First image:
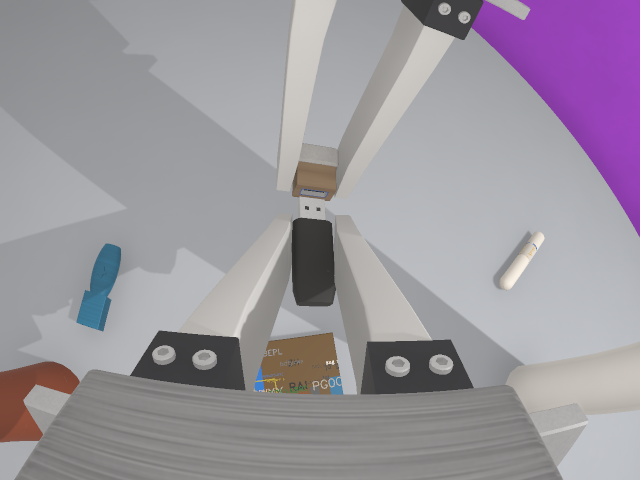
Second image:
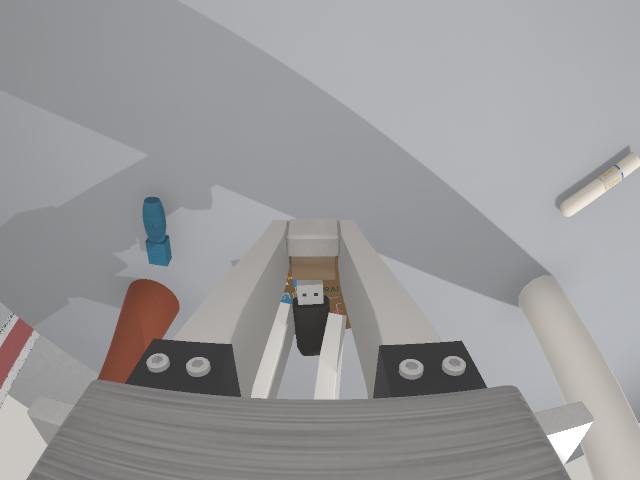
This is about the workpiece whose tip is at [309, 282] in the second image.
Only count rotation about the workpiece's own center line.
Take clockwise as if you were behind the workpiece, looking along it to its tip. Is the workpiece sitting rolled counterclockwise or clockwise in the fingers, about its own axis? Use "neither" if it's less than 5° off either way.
Clockwise

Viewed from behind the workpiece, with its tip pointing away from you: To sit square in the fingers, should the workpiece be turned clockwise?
No

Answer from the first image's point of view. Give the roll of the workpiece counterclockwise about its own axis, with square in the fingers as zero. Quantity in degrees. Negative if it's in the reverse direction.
-18

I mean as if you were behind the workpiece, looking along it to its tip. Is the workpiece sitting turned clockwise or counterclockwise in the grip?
Clockwise
